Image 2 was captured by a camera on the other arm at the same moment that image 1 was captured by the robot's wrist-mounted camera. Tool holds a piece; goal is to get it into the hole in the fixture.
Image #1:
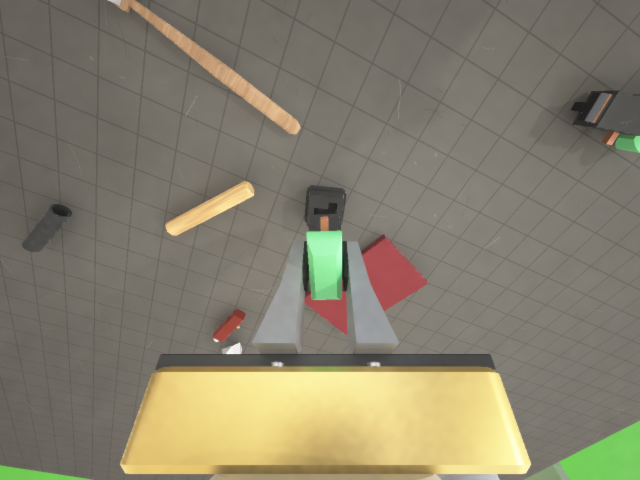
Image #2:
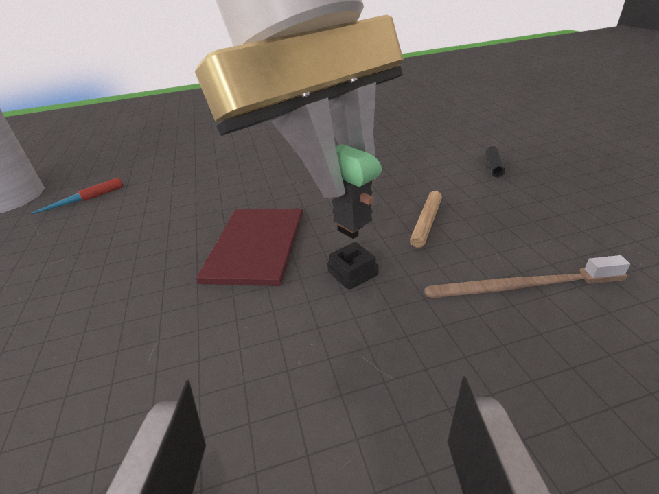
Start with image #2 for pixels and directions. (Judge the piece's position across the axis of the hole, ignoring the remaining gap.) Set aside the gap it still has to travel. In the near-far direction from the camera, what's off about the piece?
It's too near the camera.

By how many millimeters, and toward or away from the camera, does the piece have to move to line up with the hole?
1.9 mm away from the camera.

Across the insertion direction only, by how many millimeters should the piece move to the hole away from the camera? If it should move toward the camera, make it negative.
+1.9 mm

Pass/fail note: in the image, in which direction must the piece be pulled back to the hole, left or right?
Left

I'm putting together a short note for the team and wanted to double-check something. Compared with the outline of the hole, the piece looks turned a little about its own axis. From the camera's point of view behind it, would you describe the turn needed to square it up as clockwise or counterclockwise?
Clockwise

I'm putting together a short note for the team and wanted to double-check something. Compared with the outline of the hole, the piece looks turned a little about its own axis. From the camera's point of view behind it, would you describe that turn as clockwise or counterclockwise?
Counterclockwise

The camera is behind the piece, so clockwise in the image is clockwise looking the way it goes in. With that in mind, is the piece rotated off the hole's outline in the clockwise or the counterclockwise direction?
It's rotated off in the counterclockwise direction.
